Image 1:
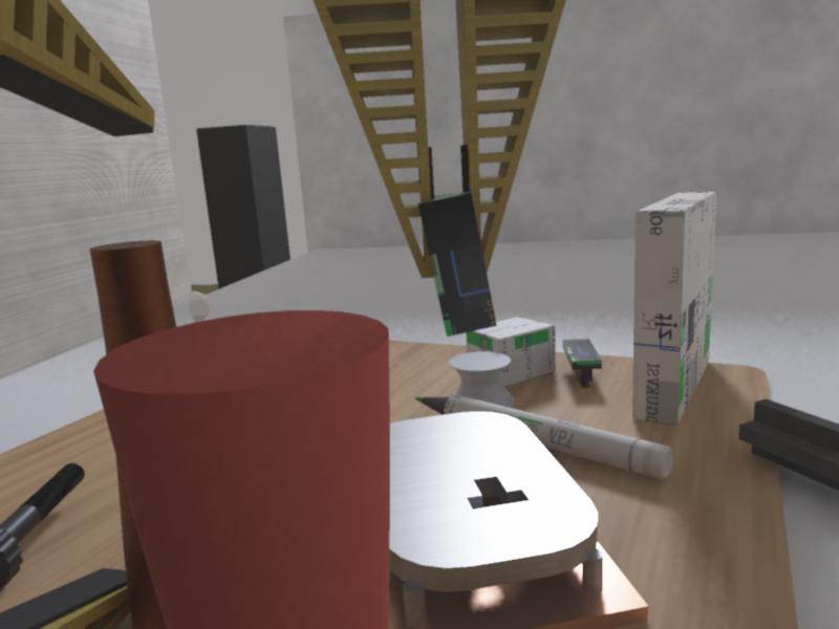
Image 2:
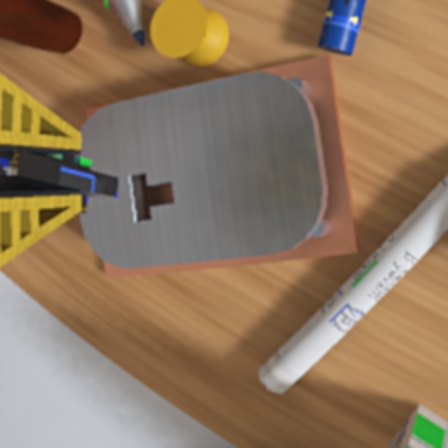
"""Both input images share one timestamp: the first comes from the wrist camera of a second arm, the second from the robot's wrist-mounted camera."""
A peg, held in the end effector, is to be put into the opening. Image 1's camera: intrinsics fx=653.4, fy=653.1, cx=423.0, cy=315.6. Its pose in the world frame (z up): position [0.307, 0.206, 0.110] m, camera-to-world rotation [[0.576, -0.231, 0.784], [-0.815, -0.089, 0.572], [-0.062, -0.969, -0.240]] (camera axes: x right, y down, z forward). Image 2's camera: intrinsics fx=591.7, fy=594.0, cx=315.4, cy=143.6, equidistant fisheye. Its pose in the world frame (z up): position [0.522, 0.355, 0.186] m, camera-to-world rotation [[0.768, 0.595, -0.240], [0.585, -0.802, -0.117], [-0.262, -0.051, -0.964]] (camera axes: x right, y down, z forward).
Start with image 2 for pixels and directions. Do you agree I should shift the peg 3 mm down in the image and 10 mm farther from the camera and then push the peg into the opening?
Not yet. Tilt the peg's rear end 9° down in the image, pivoting on its tip. Turn it 9° counterclockwise, as seen from its rear end. Then make that move, and push it straight in.
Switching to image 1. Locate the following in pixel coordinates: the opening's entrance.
(492,490)
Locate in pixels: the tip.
(469,324)
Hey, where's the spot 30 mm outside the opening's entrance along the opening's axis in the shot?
(488,387)
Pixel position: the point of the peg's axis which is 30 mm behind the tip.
(447,216)
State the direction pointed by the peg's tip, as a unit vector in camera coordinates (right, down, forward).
[0.21, 0.94, 0.26]
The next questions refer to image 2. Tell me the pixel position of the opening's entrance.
(152,195)
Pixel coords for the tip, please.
(96,187)
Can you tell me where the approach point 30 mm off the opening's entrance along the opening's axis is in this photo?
(97,198)
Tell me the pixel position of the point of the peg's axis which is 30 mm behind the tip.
(13,166)
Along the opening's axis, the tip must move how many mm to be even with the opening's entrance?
45 mm
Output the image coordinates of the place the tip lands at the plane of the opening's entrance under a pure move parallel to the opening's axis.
(179,185)
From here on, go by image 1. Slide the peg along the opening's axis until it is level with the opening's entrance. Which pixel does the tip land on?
(476,473)
